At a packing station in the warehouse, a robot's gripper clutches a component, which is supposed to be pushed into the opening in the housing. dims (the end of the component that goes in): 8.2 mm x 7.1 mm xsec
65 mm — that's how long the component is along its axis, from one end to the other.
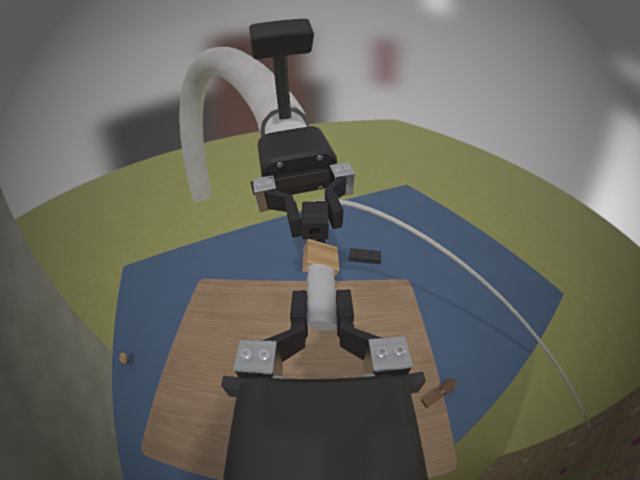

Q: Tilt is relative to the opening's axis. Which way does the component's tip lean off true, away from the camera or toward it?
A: Away
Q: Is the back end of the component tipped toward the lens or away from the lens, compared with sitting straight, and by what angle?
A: Toward the lens, 10°
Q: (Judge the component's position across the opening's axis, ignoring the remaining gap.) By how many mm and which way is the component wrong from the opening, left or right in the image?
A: 4 mm right
